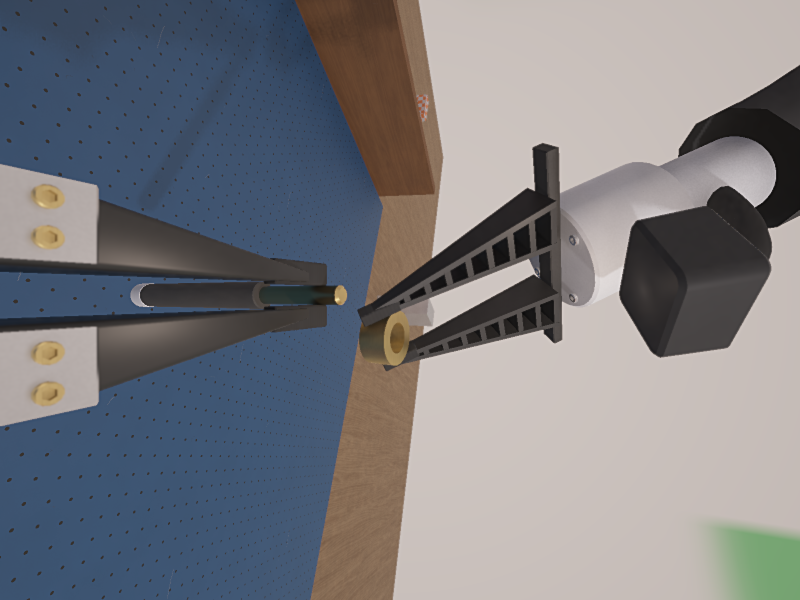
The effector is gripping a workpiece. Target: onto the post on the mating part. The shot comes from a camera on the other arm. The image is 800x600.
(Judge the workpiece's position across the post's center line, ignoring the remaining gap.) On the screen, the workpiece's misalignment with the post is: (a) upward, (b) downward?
(b) downward
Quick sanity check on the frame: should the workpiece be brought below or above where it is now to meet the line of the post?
Above
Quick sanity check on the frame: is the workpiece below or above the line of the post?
Below
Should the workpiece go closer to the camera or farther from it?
Closer
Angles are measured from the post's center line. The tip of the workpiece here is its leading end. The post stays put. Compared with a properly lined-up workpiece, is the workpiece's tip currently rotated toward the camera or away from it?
The tip is rotated 2° away from the camera.
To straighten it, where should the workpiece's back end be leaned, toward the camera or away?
It should be leaned away from the camera.
